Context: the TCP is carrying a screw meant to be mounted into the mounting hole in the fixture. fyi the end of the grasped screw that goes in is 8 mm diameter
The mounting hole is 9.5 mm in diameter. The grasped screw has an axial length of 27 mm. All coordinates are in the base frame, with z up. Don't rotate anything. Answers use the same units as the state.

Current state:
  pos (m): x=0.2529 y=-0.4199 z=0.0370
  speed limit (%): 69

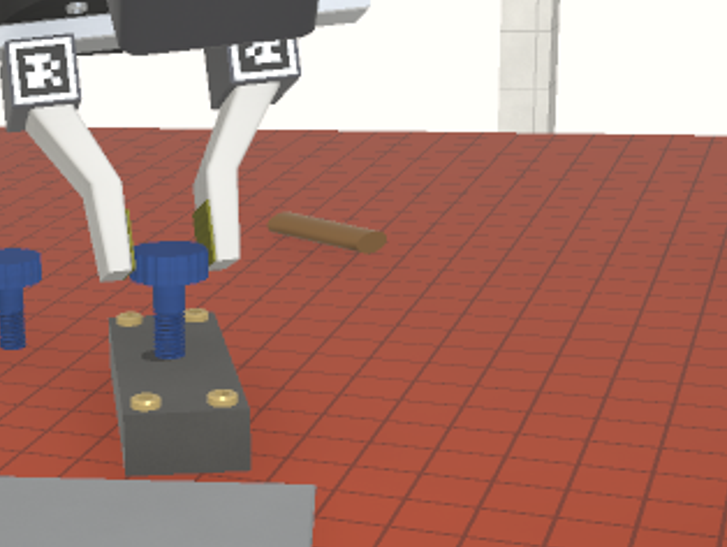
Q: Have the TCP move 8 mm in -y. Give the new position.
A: x=0.2529 y=-0.4279 z=0.0370
